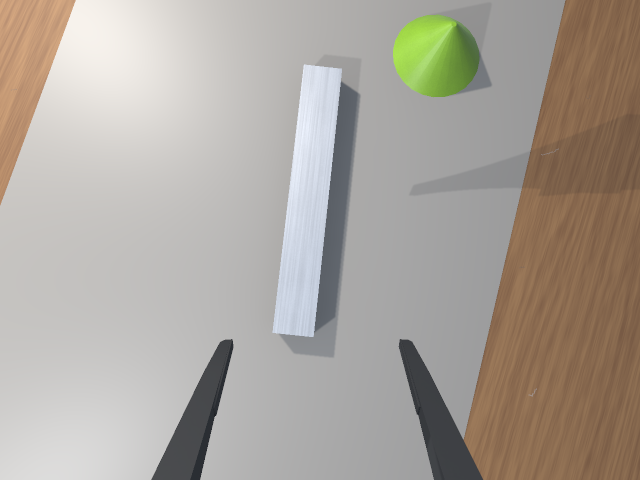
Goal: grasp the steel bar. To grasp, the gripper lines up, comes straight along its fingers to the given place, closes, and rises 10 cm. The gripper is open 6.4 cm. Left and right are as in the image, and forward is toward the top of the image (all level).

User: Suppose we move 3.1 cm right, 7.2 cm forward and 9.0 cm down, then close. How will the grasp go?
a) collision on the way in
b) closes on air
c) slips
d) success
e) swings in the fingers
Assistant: a

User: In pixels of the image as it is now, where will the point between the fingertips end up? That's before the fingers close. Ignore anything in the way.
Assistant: [363, 203]

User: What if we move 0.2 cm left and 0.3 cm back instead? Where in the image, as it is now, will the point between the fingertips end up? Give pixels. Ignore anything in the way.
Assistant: [312, 350]

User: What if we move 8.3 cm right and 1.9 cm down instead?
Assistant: [503, 334]
